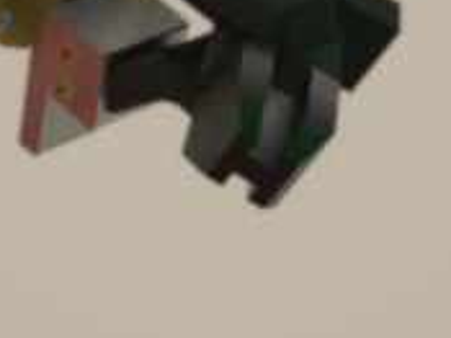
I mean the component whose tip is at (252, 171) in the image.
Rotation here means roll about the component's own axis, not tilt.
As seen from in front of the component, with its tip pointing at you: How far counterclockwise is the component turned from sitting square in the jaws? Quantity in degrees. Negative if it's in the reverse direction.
-20
